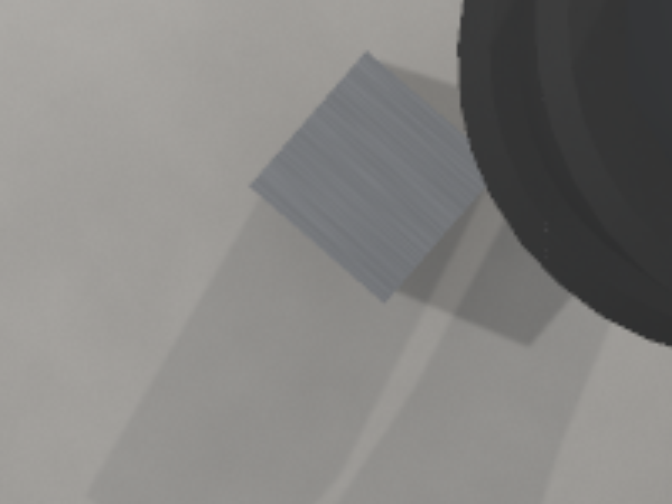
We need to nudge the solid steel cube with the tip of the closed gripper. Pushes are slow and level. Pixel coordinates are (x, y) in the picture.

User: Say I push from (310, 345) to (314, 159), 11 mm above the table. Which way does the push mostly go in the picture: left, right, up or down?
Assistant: up

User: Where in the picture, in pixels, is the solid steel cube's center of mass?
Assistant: (379, 175)

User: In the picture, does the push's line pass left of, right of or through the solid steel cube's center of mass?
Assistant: Left of it

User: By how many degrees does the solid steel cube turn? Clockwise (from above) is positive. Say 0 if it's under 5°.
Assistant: 21
